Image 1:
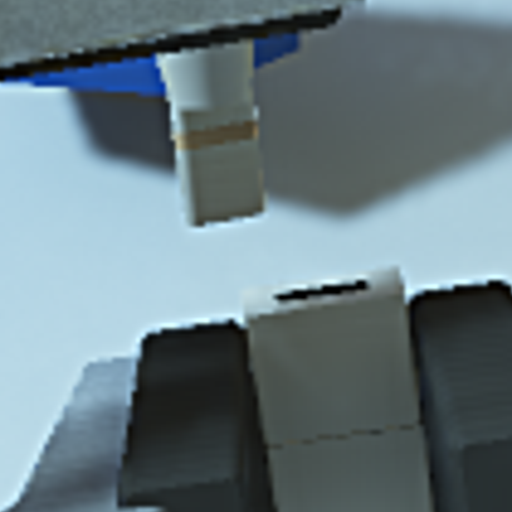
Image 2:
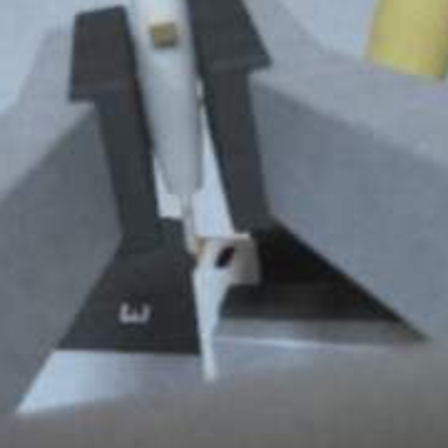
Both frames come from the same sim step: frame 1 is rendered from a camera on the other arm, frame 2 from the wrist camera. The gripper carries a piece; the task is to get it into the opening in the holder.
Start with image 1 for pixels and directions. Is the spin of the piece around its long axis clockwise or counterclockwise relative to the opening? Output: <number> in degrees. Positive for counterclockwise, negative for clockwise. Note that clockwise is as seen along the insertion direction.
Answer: +19

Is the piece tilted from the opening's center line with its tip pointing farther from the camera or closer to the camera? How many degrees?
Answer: 2 degrees closer

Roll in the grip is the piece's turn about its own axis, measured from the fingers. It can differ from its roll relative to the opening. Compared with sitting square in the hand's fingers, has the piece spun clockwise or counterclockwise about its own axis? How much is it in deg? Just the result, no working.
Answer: 0 degrees

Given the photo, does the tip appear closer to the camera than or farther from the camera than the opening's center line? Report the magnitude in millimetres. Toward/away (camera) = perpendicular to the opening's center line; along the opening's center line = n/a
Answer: 2.6 mm farther

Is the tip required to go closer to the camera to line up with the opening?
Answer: Yes

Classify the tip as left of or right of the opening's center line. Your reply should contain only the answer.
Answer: Left
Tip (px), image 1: [226, 219]
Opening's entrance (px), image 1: [322, 291]
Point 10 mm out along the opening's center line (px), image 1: [299, 135]
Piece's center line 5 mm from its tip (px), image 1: [216, 140]
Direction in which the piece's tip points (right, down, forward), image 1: [0.12, 0.94, 0.31]
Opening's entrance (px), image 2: [224, 257]
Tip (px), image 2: [191, 243]
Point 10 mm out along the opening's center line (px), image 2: [217, 186]
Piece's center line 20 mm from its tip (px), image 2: [170, 91]
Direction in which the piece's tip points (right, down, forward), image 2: [0.14, 0.94, 0.31]
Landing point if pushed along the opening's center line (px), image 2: [195, 277]
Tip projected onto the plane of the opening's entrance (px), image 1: [238, 291]

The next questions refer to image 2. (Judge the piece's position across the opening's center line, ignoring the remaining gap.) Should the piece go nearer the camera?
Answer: No

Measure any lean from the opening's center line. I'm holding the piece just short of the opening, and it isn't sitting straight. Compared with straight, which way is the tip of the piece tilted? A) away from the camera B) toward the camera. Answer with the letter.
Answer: B

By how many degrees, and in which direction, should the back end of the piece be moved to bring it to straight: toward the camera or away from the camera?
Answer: 2°, toward the camera
